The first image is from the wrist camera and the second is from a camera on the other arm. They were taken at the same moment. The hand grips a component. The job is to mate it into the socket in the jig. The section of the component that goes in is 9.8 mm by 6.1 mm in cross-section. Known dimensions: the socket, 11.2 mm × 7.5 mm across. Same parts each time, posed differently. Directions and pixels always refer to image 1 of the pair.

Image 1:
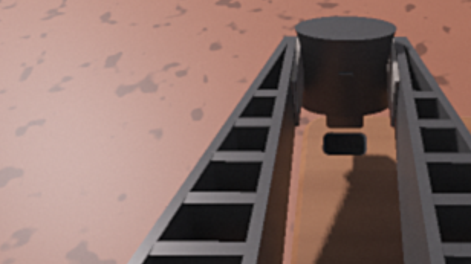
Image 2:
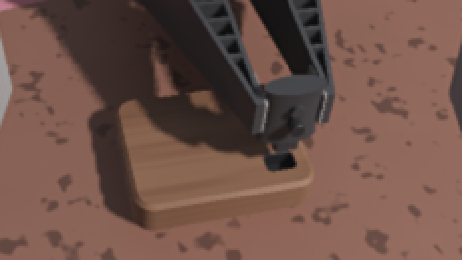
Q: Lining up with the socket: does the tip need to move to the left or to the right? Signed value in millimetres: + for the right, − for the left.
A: 0

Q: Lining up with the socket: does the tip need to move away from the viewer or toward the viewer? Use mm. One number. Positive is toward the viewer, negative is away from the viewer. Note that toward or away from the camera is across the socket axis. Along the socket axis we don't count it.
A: 0

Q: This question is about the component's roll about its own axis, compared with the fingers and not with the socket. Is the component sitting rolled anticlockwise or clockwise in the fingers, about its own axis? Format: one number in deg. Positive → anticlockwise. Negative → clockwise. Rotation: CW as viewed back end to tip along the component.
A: 0.0

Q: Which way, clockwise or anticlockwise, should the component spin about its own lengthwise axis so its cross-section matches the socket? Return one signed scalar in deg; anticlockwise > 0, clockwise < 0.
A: 0.0

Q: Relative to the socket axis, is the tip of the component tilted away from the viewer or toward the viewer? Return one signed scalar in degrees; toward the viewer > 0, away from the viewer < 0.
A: 0.0

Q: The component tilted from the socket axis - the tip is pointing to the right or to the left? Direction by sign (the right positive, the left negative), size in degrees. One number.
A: 0.0

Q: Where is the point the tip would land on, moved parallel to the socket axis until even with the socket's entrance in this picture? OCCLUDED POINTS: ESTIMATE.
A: (344,143)

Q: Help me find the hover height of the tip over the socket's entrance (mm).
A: 9

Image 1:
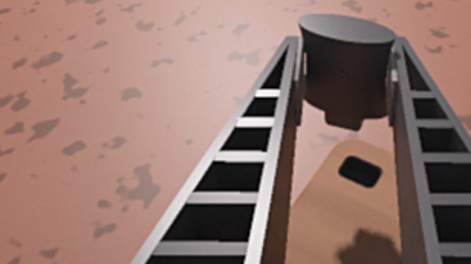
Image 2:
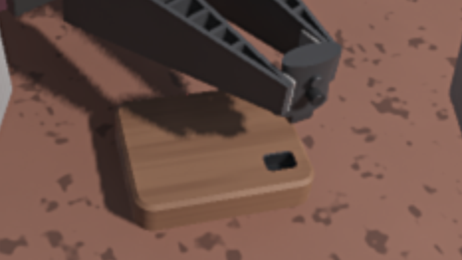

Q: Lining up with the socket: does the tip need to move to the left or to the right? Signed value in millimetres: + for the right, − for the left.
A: 4

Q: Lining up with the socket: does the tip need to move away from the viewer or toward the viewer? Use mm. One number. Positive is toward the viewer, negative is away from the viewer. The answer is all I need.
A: 0

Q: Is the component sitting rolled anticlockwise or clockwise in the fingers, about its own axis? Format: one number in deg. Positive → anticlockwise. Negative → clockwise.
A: -17.0

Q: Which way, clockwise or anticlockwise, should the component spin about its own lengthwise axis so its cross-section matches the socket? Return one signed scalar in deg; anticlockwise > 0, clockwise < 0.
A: -11.6

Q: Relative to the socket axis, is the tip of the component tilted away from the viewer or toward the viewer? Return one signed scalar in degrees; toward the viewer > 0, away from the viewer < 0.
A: 1.5

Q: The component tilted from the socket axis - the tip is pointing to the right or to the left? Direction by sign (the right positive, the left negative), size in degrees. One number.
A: -0.8

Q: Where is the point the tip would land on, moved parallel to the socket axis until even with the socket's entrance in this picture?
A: (345,170)

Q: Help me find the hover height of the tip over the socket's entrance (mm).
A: 22

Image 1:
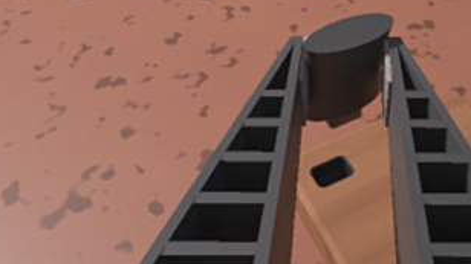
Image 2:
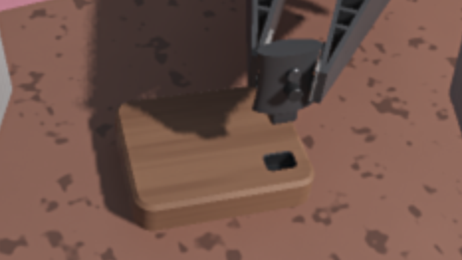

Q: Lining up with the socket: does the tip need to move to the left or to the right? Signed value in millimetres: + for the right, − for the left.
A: -3

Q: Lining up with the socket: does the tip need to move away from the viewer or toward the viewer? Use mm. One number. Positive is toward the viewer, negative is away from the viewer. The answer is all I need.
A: 0

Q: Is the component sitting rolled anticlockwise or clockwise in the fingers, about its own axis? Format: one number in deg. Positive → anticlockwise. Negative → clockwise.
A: 31.4

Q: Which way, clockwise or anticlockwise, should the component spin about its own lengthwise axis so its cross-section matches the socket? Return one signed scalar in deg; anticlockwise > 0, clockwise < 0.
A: -1.6

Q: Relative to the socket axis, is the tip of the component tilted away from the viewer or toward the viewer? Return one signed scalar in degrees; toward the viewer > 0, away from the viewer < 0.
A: -5.8

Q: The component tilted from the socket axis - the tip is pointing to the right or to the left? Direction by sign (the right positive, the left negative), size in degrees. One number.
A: -3.8

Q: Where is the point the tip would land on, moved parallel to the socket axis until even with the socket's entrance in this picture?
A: (341,169)

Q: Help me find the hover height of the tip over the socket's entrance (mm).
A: 23

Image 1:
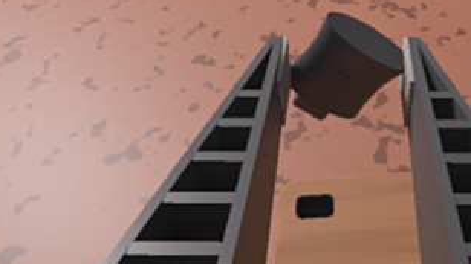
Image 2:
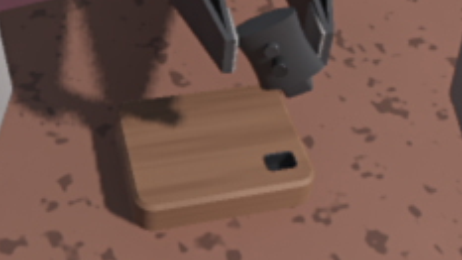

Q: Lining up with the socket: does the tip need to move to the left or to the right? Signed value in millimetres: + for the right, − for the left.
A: -1

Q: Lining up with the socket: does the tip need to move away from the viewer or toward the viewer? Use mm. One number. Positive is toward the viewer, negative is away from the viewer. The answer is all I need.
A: 4

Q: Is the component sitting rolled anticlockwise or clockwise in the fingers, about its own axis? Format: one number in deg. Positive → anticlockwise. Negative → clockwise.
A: -14.9

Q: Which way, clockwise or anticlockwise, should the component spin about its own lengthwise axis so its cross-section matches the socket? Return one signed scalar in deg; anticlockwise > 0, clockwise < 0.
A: 16.2

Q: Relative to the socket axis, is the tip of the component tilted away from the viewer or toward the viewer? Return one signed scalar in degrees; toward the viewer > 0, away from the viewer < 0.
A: -15.1

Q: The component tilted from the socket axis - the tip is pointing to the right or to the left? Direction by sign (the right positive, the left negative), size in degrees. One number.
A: -28.7

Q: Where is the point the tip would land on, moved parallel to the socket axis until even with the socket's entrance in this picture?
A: (316,195)

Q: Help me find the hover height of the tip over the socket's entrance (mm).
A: 41

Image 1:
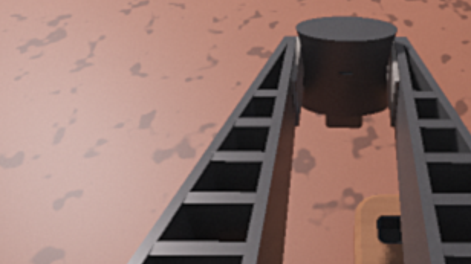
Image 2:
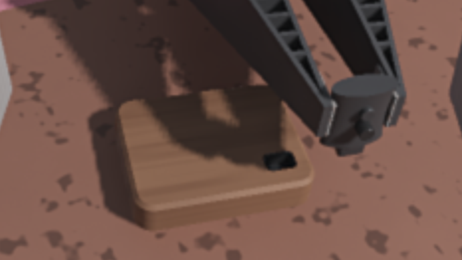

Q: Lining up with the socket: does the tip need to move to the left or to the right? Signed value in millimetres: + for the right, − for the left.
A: 17

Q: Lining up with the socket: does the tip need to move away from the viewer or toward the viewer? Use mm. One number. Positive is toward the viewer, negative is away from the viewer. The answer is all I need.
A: 16

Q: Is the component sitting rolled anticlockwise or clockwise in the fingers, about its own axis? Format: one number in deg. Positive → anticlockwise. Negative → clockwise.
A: 0.0

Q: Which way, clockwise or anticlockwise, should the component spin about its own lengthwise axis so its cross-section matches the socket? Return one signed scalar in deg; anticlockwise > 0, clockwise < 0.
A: 0.0

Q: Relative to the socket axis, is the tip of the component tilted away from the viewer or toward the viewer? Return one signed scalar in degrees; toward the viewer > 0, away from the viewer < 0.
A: -0.3

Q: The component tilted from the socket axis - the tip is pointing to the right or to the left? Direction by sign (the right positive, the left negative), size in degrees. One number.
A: -0.6

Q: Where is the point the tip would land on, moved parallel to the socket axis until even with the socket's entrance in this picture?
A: (343,174)

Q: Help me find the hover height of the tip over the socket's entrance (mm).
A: 23

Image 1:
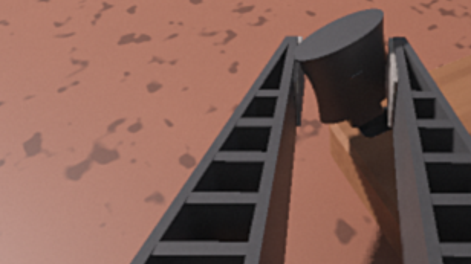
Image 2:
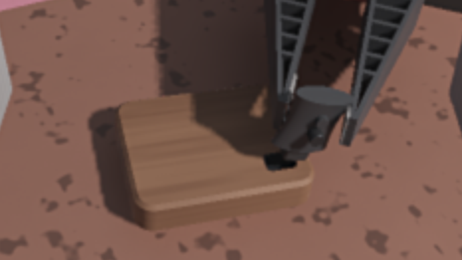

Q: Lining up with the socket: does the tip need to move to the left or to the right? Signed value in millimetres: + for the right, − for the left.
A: 4

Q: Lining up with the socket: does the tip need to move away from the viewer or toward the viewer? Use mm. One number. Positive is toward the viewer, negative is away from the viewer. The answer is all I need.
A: -1

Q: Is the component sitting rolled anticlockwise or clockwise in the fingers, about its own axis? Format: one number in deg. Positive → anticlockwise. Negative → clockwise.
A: 27.9

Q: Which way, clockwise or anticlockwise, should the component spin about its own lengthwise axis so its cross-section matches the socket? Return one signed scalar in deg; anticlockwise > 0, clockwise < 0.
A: 2.2

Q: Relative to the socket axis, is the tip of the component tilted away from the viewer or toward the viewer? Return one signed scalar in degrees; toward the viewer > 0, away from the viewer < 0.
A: -7.9

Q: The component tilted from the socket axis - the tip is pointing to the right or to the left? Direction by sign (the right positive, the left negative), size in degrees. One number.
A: 11.9

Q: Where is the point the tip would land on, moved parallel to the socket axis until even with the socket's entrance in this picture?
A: (363,124)

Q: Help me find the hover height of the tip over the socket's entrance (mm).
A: 4
